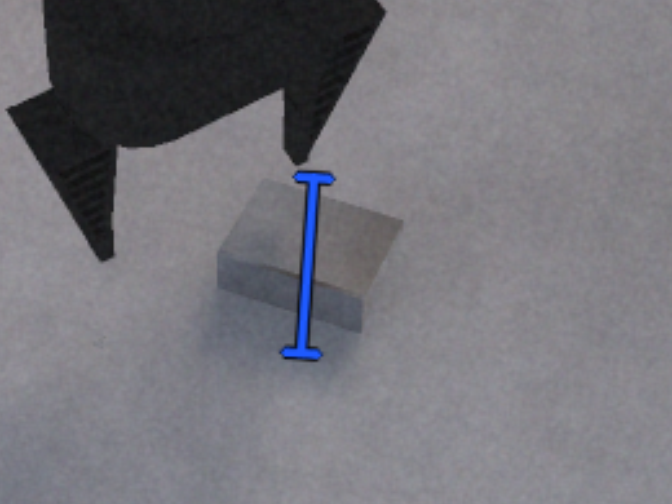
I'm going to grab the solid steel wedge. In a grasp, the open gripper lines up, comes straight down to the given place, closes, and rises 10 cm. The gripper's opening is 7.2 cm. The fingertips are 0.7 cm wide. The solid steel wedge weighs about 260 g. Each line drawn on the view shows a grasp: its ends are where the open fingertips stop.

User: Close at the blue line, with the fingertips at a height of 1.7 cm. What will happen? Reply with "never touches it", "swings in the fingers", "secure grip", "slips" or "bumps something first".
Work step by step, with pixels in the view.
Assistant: Open fingertips: [301, 353] and [314, 177]
Way in: clear.
The fingers overlap it by 0.5 cm from their tips.
They meet a corner or a slope.
That's too steep for friction to hold.
Answer: slips
